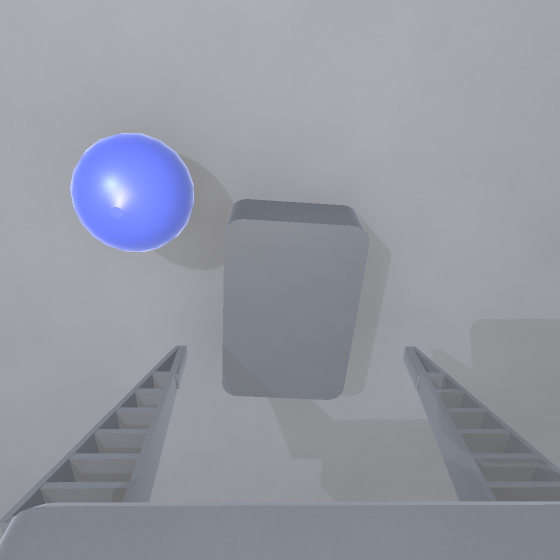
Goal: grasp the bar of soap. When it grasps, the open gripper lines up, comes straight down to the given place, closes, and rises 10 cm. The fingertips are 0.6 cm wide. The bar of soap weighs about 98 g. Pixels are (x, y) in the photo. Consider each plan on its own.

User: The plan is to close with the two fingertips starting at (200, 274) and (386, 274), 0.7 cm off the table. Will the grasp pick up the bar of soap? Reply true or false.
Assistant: true

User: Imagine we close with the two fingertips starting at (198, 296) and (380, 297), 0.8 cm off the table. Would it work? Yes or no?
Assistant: Yes

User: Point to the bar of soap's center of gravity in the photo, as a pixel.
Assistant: (288, 304)

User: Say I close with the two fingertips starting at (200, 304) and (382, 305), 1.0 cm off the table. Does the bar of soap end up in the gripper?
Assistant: Yes.

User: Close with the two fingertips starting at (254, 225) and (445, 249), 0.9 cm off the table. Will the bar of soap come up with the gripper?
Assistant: No.

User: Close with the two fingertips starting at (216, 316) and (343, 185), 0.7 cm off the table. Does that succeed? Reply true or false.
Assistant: false

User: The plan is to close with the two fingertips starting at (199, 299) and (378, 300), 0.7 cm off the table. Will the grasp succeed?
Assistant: Yes.

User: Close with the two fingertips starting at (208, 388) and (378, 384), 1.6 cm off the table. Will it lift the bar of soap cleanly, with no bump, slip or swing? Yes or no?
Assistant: No

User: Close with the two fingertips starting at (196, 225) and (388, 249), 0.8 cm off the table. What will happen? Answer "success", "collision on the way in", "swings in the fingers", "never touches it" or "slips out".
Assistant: collision on the way in

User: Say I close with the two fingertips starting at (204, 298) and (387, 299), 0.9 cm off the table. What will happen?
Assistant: It's held firmly, and lifts cleanly.

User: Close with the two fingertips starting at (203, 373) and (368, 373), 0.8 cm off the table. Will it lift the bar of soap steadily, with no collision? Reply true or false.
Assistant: false

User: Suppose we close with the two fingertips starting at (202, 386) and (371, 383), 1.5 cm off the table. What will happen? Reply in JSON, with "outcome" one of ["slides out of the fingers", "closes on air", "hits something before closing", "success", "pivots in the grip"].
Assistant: {"outcome": "slides out of the fingers"}

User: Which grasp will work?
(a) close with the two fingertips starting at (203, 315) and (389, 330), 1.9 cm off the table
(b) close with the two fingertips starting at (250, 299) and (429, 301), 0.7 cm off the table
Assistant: (a)
